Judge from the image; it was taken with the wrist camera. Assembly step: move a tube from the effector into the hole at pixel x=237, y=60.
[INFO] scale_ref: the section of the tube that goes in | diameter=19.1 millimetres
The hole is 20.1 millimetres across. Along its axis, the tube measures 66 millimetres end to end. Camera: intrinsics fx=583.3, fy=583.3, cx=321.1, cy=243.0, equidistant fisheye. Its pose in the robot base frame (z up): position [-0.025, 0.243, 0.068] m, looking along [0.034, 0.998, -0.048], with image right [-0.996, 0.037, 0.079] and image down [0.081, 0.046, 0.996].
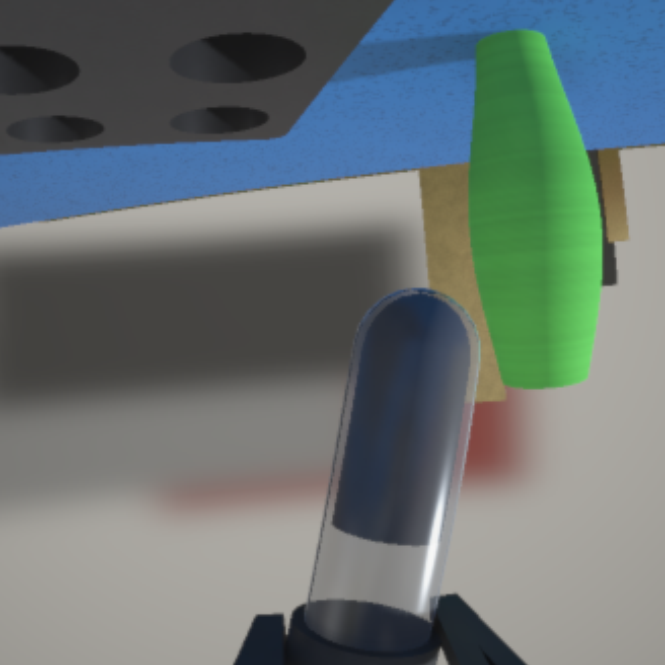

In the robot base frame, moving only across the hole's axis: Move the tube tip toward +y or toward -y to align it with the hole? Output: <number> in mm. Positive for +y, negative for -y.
-8.1

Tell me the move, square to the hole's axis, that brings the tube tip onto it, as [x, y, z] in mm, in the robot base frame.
[24.8, -8.1, 0.0]

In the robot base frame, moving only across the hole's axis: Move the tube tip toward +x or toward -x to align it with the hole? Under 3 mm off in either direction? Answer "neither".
+x

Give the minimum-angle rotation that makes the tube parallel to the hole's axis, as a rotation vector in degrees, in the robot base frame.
[-13, -14, 0]

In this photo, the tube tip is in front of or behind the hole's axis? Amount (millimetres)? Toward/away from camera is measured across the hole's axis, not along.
8.0 mm behind

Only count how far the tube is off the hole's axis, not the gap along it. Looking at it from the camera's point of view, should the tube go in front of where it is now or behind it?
front

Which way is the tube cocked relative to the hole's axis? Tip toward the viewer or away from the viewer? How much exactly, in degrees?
13° away

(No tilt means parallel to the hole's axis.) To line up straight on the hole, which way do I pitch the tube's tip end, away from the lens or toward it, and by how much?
Toward the lens, 13°

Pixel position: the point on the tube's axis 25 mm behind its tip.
(399, 455)

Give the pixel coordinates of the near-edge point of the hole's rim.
(224, 34)

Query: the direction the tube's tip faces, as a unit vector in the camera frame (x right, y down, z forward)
[0.17, -0.95, 0.25]

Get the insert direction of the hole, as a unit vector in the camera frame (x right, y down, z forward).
[-0.08, -1.00, 0.05]

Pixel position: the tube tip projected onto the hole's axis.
(253, 307)

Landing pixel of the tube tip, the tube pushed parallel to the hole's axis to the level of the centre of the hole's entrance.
(403, 65)
